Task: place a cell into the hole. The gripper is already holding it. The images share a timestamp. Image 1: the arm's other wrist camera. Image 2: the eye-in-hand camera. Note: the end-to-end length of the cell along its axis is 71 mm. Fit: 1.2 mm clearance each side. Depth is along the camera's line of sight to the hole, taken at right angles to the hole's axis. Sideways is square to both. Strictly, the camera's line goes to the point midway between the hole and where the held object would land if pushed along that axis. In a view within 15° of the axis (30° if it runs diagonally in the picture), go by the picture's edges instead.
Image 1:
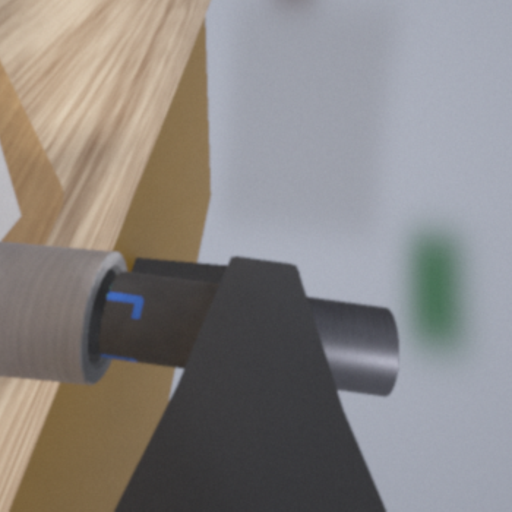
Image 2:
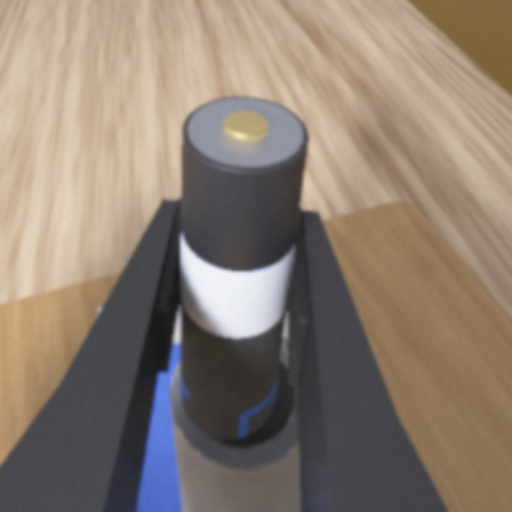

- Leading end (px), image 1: (113, 312)
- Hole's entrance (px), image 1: (107, 315)
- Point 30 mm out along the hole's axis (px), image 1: (221, 325)
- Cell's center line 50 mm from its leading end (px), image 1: (307, 339)
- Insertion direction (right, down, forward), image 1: [-1.00, -0.08, 0.04]
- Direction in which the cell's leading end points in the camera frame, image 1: [-0.99, -0.14, 0.01]
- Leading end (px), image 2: (227, 389)
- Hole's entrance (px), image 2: (242, 387)
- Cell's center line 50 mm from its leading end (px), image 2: (239, 219)
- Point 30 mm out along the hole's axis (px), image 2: (240, 296)
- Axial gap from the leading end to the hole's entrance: 2 mm
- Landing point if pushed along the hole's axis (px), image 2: (227, 395)
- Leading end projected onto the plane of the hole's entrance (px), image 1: (103, 312)
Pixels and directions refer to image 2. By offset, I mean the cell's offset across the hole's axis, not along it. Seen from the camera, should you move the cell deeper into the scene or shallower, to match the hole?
Deeper
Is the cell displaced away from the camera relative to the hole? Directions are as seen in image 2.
No
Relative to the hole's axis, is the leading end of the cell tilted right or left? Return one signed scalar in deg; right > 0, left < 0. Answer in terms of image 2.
-4
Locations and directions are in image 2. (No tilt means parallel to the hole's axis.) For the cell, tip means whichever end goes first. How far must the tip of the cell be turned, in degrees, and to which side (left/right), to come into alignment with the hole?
4 degrees, right
